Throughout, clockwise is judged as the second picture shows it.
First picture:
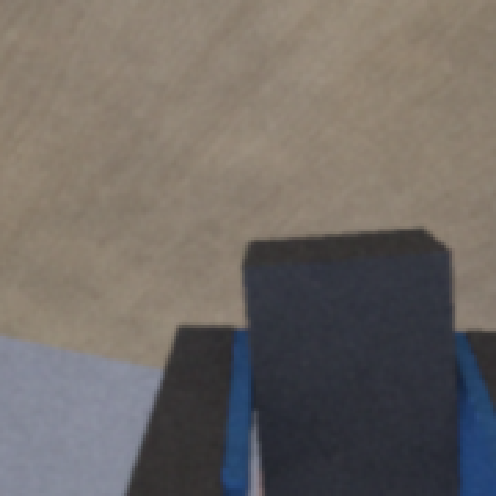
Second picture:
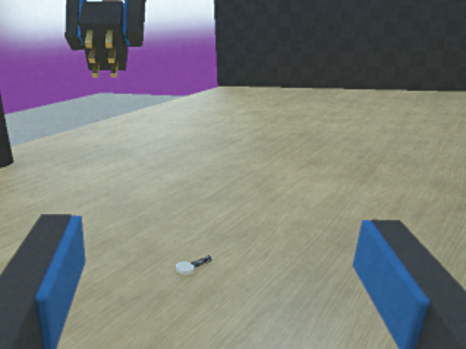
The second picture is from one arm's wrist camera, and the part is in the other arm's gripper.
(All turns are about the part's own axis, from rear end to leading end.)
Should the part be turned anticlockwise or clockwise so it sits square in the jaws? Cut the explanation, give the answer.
anticlockwise
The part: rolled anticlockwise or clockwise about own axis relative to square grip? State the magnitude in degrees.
clockwise, 6°
